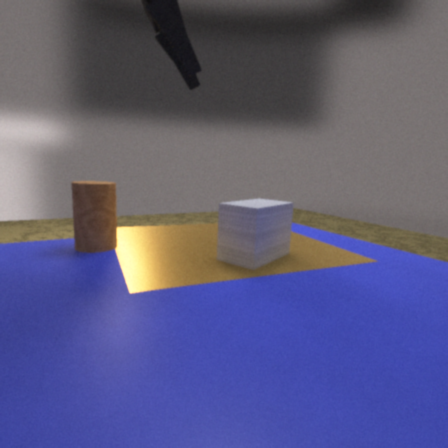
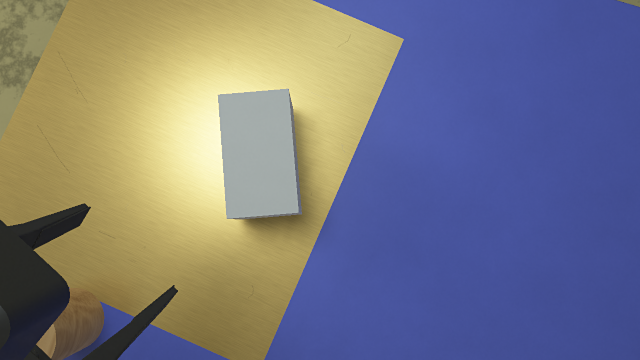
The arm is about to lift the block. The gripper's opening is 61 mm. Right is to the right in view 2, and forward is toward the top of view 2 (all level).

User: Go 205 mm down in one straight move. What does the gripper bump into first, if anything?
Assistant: Nothing
